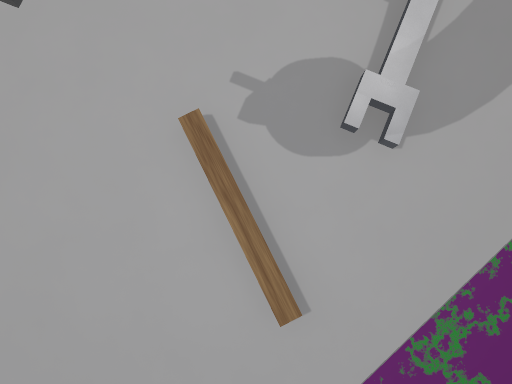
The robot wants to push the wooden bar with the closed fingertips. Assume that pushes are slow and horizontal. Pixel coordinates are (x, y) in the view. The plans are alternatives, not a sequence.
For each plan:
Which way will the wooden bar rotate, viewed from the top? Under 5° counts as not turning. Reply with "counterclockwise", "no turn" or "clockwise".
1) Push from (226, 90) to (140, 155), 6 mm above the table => counterclockwise
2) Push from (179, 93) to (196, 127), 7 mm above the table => no turn
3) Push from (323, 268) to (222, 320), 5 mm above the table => clockwise
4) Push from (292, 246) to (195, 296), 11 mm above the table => clockwise
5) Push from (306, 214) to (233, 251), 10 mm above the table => clockwise
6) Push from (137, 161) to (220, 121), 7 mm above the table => clockwise
